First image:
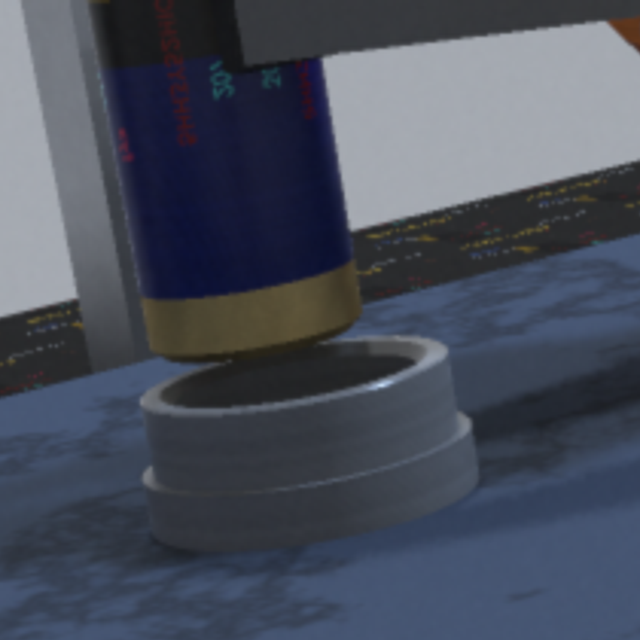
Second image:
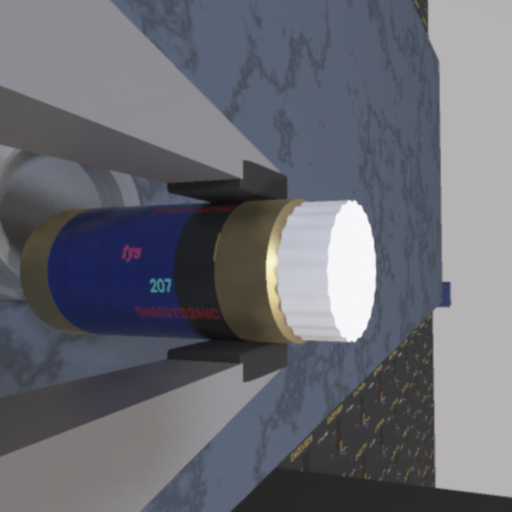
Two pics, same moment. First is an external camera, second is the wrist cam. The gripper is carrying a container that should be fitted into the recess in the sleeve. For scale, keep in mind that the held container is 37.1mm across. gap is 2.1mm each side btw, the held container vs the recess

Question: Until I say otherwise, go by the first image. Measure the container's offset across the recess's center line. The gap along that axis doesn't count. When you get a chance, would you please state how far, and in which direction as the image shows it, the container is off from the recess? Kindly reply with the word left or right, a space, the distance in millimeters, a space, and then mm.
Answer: left 4.9 mm
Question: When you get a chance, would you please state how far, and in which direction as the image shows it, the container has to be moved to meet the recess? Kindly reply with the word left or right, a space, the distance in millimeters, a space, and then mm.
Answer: right 4.9 mm
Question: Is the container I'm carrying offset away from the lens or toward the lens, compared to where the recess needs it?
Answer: It's offset away from the lens.
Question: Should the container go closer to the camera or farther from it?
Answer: Closer
